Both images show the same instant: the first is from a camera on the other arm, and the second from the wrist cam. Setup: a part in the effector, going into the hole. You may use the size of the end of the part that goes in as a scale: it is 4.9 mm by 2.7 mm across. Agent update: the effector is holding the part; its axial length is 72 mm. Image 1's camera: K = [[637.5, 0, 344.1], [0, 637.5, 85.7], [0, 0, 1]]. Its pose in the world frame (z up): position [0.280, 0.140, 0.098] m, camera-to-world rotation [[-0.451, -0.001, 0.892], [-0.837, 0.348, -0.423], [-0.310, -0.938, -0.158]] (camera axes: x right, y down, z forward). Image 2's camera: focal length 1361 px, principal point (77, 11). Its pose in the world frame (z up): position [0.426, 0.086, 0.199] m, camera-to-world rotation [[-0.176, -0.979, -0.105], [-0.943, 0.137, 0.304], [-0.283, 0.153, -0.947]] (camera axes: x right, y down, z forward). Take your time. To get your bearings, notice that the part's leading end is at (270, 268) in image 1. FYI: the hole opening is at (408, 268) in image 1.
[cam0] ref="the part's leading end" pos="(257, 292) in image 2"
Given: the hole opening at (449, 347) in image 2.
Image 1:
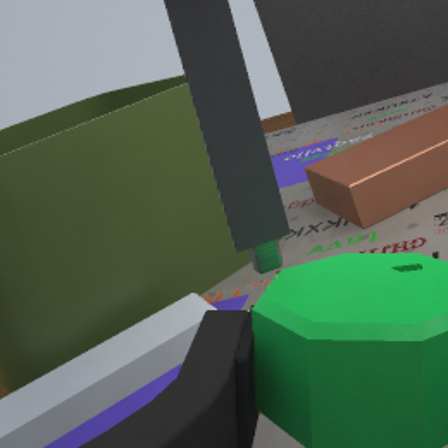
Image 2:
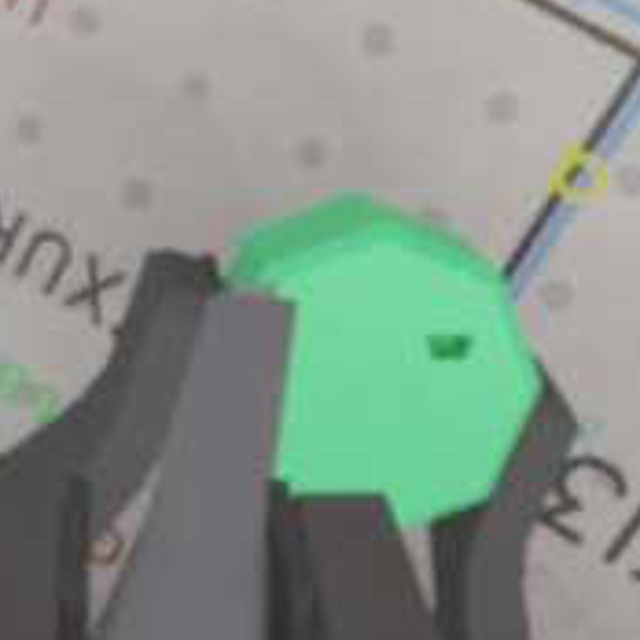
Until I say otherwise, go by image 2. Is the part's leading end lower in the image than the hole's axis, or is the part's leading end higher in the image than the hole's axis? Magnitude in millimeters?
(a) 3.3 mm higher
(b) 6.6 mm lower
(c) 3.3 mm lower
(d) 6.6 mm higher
d
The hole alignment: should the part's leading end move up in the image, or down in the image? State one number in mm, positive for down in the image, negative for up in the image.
6.6
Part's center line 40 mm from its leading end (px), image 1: (203, 27)
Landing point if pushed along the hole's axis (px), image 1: (270, 272)
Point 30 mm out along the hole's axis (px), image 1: (402, 82)
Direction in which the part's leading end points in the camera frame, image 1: [0.23, 0.96, 0.16]
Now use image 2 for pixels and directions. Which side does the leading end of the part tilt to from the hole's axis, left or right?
Right
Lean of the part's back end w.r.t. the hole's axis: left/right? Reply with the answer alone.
Left
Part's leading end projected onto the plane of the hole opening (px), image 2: (256, 290)
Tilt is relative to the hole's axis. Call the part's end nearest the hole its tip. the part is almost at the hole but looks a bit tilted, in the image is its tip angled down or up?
its tip is angled up.
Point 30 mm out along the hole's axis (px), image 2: (549, 466)
